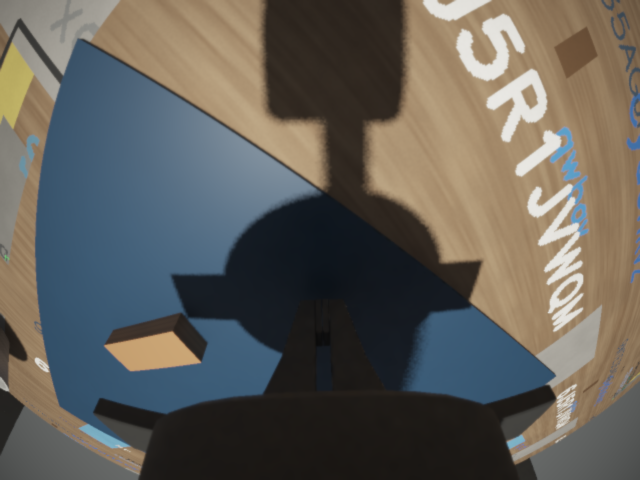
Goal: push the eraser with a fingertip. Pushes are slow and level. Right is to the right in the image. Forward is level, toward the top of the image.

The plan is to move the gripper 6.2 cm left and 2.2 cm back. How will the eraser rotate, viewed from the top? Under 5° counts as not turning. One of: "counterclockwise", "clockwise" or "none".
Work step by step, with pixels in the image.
The push goes from [321, 306] to [182, 337].
In the image, it goes mostly left.
The center of mass is at [151, 345].
The push's line passes through the center of mass.
Pushing left, through the center of mass, slides it with almost no turn.
Answer: none

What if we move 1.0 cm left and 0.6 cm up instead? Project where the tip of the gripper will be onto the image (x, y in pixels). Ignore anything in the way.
[295, 318]

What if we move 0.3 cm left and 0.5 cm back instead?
[314, 315]
